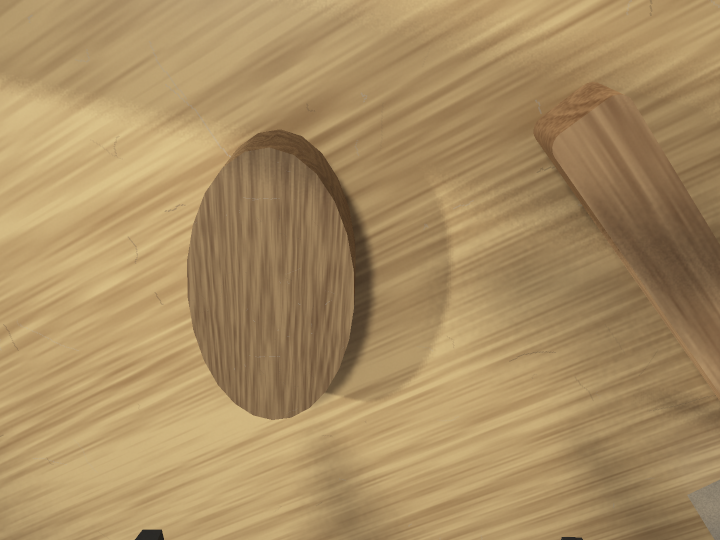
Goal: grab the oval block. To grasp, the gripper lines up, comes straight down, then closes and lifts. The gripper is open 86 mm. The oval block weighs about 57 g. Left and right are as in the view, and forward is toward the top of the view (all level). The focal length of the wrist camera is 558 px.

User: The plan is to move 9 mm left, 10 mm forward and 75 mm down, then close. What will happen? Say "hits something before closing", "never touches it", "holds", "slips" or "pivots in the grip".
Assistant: never touches it

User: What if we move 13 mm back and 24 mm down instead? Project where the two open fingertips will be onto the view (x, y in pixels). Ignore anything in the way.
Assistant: (201, 489) and (524, 495)

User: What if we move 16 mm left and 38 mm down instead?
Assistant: (152, 414) and (461, 419)
